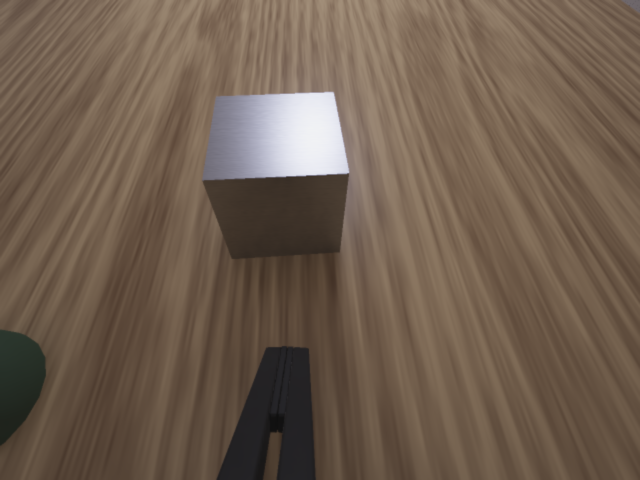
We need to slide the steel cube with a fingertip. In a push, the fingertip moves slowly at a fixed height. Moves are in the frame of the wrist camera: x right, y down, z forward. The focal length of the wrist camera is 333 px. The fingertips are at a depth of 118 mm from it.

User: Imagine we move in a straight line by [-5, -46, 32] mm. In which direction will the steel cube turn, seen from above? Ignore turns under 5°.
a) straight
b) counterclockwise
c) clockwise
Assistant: a
